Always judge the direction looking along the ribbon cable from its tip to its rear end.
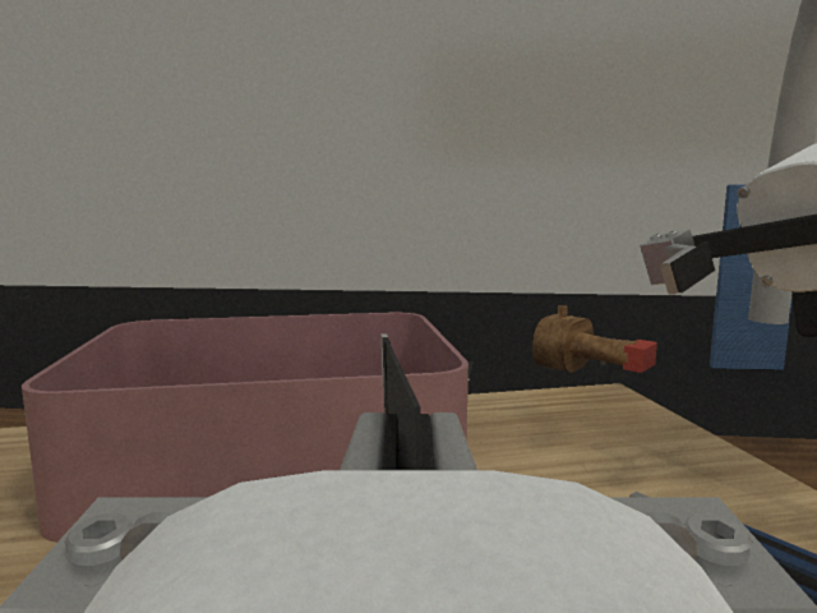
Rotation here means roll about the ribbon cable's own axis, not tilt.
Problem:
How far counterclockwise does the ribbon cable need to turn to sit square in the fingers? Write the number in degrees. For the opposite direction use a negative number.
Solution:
2
